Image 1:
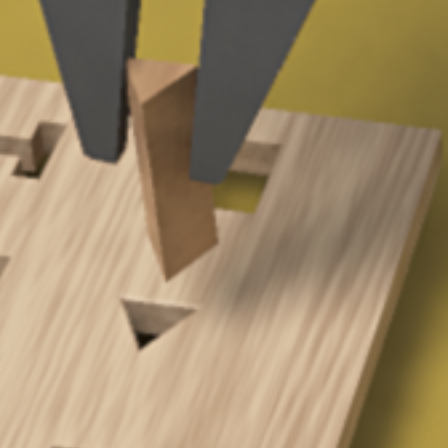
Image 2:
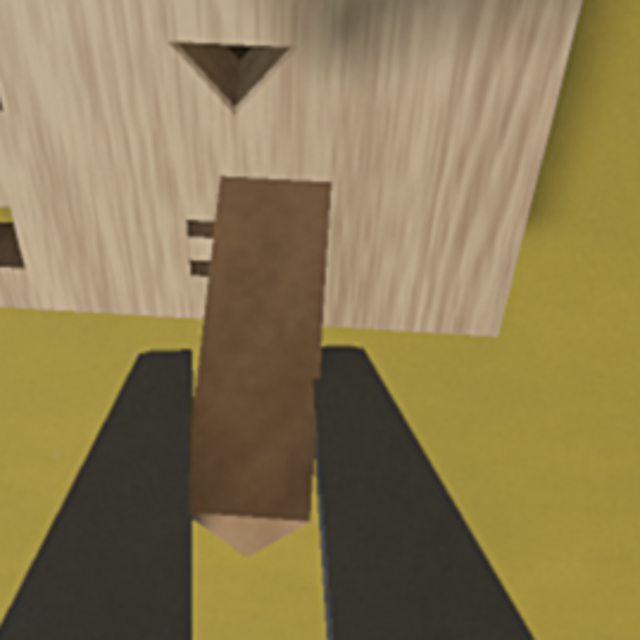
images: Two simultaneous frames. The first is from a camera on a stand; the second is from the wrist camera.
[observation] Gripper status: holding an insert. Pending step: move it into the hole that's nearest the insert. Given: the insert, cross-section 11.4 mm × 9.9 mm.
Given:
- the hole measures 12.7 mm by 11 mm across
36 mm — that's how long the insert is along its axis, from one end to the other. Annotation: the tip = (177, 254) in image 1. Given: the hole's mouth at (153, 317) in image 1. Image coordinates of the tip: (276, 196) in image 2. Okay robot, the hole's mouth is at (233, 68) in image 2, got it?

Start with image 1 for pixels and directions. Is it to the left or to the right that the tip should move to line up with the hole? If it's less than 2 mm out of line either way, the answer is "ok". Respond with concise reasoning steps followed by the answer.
Tip at (177, 254), hole at (153, 317)
Gap along the axis ≈ 15.9 mm
Pushed straight in, it lands at (185, 327)
Its miss has a component of 30.6 px to the right
Scale that way ≈ 6.33 px/mm
Offset = 30.6 / 6.33 = 4.8 mm
=> Left
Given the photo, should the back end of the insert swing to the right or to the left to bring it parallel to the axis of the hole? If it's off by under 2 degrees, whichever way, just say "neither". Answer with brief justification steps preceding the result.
Tip at (177, 254)
30 mm back along its center line: (158, 106)
If it were straight, that would be at (161, 103)
The difference has a component of 4.0 px to the left
At about 6.82 px/mm, that's 4.0 / 6.82 = 0.6 mm
Its back end leans asin(0.6 / 30) = 1° that way, so its tip points to the right
=> neither
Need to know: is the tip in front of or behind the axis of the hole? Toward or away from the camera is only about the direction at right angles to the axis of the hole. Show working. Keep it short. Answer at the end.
Image 1: tip at (177, 254), hole at (153, 317)
Image 2: tip at (276, 196), hole at (233, 68)
Let g be the gap along the axis, d the offset away from image 1's camera, and s the offset to the right in image 1
s ≈ 4.8 mm
In image 1 it looks 9.3 mm out along the axis: 0.73 g + 0.68 d - 0.01 s = 9.3
In image 2 it looks 12.7 mm out along the axis: 0.77 g - 0.58 d - 0.28 s = 12.7
Solving: g = 15.8 mm, d = -3.2 mm
=> In front
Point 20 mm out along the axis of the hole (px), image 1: (142, 224)
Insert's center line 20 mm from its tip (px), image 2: (260, 370)
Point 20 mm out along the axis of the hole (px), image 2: (217, 219)
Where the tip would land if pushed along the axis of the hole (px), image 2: (285, 79)
